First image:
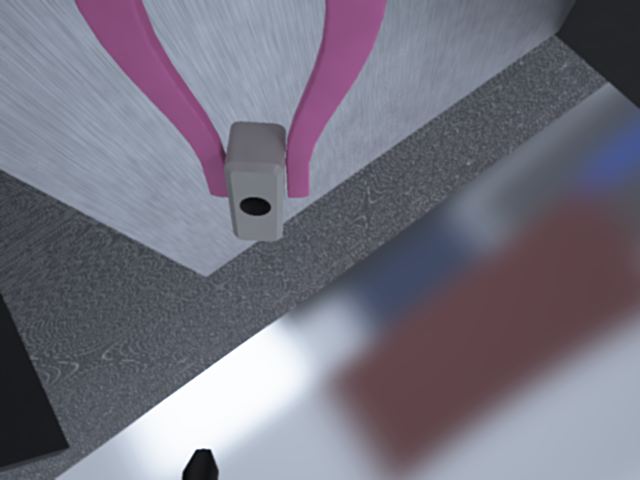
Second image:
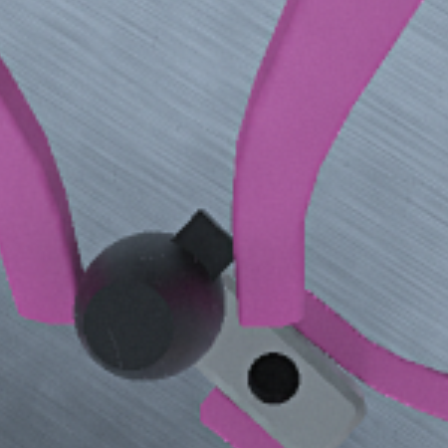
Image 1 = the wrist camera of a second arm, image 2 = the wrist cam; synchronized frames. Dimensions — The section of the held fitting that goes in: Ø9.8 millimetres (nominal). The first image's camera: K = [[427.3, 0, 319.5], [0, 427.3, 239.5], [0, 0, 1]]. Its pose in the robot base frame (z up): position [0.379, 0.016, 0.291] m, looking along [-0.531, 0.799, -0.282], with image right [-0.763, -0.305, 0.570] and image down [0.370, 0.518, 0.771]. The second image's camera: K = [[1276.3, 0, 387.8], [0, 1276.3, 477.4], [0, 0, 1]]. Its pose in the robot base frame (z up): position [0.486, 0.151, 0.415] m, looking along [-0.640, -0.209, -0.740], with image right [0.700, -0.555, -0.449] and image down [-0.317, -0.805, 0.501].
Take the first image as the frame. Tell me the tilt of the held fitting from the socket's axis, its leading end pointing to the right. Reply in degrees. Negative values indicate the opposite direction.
-1

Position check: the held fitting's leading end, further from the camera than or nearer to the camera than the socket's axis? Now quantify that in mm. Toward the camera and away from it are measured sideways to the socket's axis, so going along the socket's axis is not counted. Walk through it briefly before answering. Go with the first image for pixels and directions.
Leading end at [203, 449], socket at [255, 206]
Gap along the axis ≈ 68.5 mm
Pushed straight in, it lands at [229, 243]
Its miss has a component of 39.6 px further from the camera
Scale that way ≈ 1.62 px/mm
Offset = 39.6 / 1.62 = 24.4 mm
Answer: further, 24.4 mm

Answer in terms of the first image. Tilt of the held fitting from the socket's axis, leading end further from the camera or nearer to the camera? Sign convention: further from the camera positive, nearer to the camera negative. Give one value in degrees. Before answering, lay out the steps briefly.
If it were straight, the held fitting would be seen about 83° from end-on
It's seen about 82° from end-on
Its back end leans 83 - 82 = 1° nearer to the camera, so its leading end points further from the camera
Answer: 1
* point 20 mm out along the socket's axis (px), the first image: [250, 260]
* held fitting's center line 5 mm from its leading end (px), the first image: [201, 469]
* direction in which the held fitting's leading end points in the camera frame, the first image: [-0.03, -0.83, 0.56]
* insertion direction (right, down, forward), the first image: [-0.01, -0.84, 0.54]
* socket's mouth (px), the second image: [273, 378]
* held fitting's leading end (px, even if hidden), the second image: [182, 278]
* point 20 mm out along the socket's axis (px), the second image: [270, 394]
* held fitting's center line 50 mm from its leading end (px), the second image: [130, 324]
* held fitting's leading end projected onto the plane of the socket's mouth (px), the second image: [219, 255]

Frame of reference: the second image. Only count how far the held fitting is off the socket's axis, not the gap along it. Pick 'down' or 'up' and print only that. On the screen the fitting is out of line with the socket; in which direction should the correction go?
down

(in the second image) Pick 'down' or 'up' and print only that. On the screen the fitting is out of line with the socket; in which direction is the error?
up
